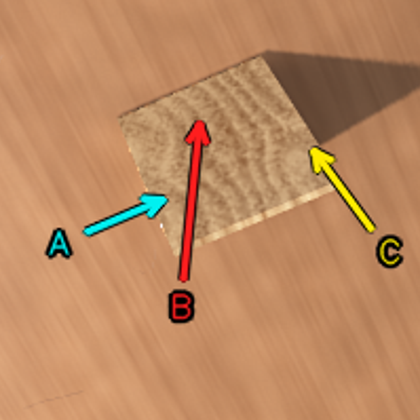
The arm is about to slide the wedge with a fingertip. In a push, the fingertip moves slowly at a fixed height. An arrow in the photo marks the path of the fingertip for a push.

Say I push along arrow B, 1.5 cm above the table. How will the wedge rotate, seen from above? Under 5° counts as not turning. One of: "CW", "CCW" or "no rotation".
CW
